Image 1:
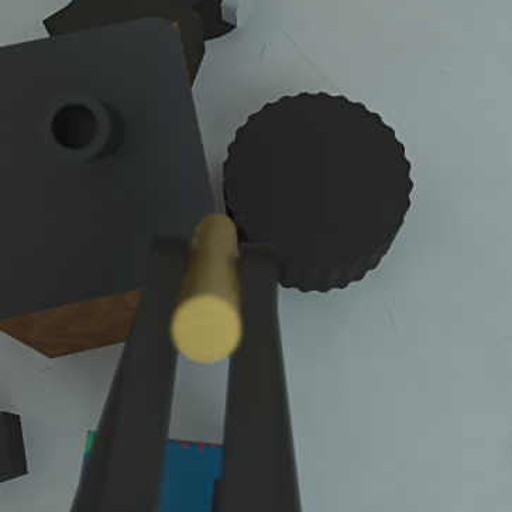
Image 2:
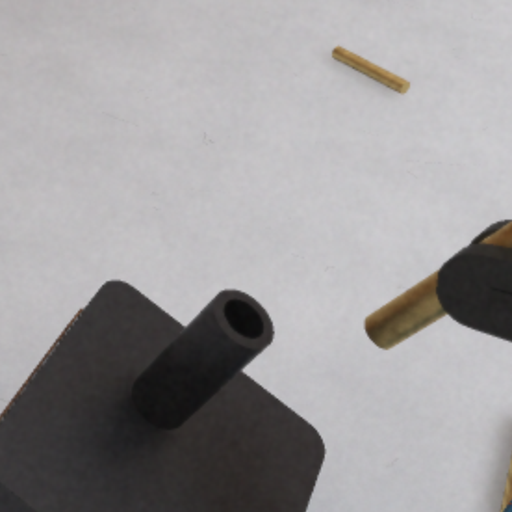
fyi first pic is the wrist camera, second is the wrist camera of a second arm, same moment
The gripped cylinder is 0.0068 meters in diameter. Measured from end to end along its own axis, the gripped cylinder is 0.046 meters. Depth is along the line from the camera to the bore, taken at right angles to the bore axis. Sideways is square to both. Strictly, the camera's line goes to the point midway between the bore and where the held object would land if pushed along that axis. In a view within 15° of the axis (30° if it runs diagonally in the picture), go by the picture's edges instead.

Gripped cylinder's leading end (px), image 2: (379, 332)
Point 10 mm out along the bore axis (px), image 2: (279, 283)

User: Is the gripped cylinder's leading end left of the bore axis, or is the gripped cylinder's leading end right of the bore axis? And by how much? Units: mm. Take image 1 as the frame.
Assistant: Right, 24 mm

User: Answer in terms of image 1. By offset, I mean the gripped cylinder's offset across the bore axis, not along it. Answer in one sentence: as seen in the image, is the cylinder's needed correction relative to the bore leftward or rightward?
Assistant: Its needed correction is leftward.

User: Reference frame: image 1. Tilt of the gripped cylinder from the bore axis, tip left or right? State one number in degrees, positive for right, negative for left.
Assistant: 3

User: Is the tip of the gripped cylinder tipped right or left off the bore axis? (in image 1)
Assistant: Right

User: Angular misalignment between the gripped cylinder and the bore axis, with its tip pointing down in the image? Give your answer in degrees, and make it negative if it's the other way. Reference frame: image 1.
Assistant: -5

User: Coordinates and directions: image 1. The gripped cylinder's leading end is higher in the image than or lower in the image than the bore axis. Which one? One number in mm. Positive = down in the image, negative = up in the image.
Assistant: 18
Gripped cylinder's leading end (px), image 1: (215, 233)
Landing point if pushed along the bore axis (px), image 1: (215, 233)
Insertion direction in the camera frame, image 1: [-0.05, 0.08, 1.00]
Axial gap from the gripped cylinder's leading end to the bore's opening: 1 mm
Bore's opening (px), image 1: (74, 126)
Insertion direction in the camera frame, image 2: [-0.41, 0.60, 0.69]
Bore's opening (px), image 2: (243, 318)
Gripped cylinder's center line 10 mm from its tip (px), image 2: (421, 305)
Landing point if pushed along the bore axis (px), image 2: (377, 333)
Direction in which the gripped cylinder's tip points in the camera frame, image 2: [-0.44, 0.51, 0.74]

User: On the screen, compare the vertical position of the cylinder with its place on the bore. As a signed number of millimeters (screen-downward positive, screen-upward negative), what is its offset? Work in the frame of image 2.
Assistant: +16 mm

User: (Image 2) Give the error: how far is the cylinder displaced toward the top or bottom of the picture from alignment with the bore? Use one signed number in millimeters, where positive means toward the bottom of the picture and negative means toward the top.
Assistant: +16 mm

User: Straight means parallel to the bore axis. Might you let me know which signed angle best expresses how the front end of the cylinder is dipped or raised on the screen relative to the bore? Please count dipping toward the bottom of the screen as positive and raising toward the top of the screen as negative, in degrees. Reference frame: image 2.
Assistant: -6°
